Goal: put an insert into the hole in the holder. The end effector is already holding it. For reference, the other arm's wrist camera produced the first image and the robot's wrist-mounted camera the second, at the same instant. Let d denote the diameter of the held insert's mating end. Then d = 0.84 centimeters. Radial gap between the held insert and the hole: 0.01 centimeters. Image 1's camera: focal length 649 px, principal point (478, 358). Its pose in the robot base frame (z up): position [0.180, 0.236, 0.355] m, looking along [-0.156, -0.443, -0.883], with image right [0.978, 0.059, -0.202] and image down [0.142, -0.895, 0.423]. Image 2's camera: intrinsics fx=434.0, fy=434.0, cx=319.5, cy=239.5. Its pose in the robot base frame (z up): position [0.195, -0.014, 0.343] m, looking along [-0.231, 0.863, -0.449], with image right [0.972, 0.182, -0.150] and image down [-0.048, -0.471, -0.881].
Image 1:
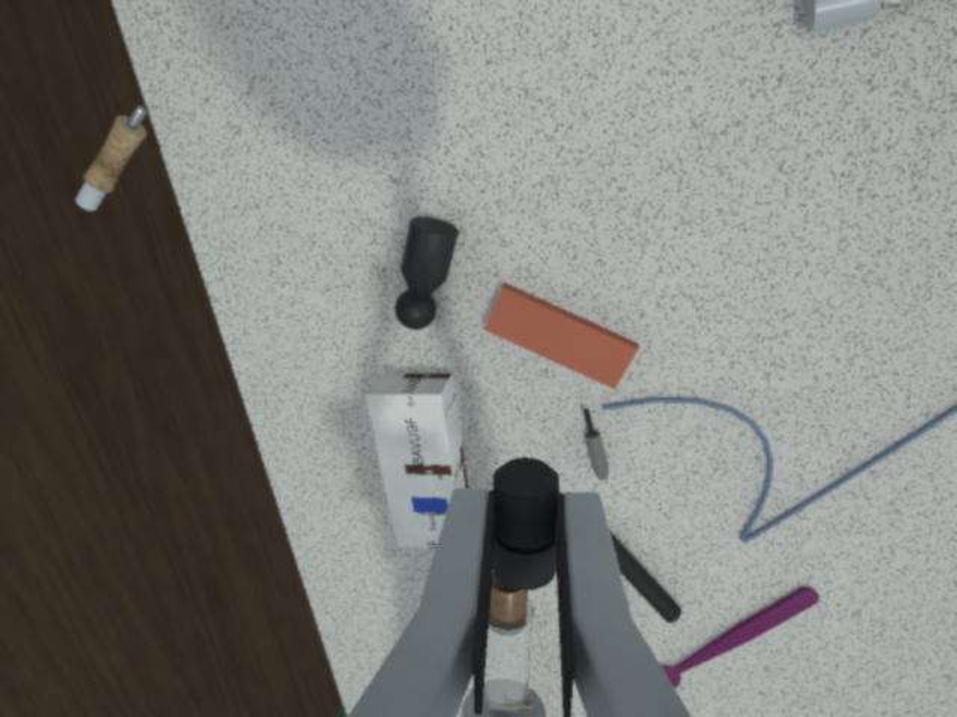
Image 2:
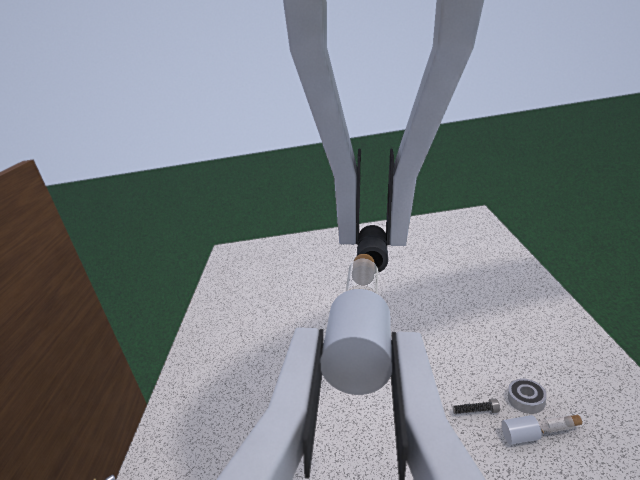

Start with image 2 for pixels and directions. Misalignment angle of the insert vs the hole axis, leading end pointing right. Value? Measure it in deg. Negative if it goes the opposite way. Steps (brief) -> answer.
Leading end at (363, 262)
50 mm back along its center line: (358, 337)
If it were straight, that would be at (361, 339)
The difference has a component of 3.7 px left
At about 3.39 px/mm, that's 3.7 / 3.39 = 1.1 mm
Its tail end leans asin(1.1 / 50) = 1° that way, so its leading end points right
So: 1
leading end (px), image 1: (508, 579)
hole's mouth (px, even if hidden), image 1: (524, 569)
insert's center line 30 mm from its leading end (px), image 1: (504, 687)
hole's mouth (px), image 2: (372, 260)
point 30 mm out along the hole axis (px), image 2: (372, 299)
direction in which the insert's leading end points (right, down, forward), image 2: [0.13, -0.40, 0.91]
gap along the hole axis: 2.6 mm
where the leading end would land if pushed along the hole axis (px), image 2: (364, 259)
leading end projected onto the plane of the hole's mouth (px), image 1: (508, 569)
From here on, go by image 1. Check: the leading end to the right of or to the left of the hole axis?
left
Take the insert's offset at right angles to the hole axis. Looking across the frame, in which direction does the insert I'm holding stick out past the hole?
To the left.
